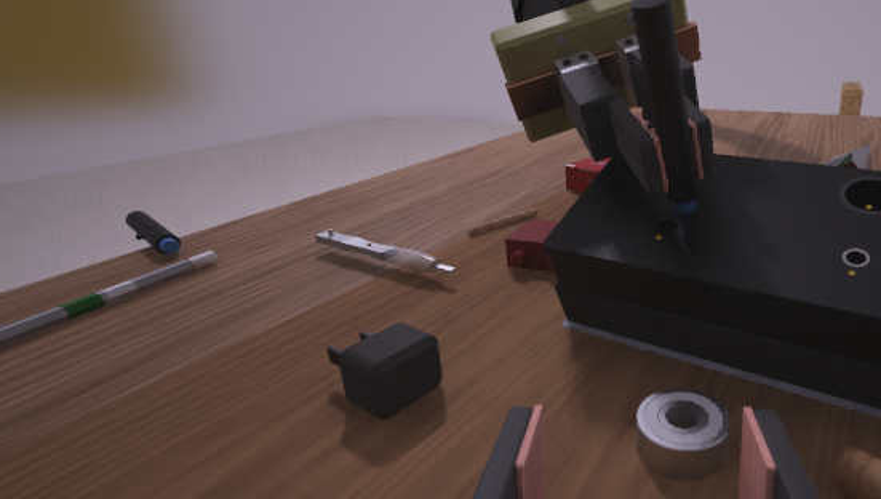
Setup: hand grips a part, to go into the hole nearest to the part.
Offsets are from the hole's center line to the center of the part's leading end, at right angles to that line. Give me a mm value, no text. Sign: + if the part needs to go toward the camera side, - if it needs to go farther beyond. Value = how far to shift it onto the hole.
7
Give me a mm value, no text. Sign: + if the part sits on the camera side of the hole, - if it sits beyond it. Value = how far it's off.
-7
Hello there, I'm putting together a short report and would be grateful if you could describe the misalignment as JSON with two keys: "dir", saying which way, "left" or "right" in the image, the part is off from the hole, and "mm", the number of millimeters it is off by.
{"dir": "right", "mm": 8}
